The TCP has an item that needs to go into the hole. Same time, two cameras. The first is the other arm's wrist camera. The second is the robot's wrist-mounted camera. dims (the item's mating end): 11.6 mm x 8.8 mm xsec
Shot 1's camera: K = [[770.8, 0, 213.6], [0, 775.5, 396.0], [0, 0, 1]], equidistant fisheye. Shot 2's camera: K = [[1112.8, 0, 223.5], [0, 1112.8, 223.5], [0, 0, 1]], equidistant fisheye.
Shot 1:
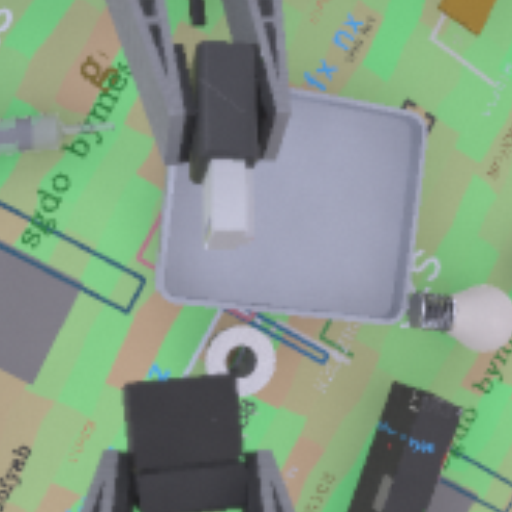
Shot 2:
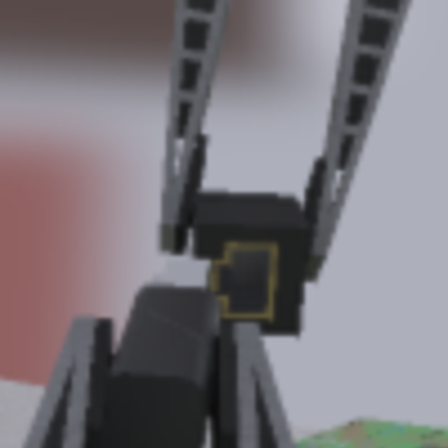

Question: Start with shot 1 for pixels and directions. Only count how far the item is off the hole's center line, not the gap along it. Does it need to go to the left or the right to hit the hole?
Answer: left
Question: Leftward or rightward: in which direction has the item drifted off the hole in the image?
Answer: Rightward
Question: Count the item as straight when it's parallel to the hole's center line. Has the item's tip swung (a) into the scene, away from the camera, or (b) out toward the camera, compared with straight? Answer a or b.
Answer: b
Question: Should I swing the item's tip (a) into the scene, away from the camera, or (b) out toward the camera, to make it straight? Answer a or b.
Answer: a
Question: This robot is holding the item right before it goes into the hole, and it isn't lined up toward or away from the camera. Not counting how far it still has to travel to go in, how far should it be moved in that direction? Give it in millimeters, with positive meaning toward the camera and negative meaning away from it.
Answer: -5 mm
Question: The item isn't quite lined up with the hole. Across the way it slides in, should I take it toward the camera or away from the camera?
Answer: away
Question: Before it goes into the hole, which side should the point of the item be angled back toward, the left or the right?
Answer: It should be angled back toward the right.
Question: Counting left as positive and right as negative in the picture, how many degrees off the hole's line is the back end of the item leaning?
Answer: -5°
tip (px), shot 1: (225, 240)
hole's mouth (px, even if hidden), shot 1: (175, 380)
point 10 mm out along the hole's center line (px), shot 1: (170, 330)
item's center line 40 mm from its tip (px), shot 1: (220, 67)
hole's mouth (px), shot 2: (249, 281)
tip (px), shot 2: (187, 291)
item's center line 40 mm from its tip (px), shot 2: (154, 425)
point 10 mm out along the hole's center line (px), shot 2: (252, 299)
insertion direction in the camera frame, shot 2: [-0.04, -0.27, 0.96]
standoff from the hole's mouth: 2.6 cm
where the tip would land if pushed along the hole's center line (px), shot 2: (186, 243)
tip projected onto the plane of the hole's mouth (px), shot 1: (239, 372)
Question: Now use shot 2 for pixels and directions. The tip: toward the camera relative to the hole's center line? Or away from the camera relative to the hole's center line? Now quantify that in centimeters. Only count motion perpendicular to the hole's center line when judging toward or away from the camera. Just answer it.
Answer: toward, 0.8 cm
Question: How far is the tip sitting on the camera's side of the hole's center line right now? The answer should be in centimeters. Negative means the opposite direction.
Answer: 0.8
